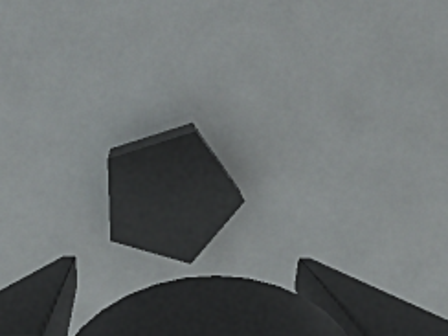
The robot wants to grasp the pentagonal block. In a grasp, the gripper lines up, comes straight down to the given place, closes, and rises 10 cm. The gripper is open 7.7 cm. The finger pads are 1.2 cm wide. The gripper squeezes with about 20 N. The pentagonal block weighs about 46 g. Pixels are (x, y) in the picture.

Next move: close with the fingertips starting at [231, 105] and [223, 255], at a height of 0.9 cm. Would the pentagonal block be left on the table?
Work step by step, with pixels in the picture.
Way in: clear.
The fingers overlap it by 0.8 cm from their tips.
They meet a corner or a slope.
That's too steep for friction to hold.
Answer: Yes
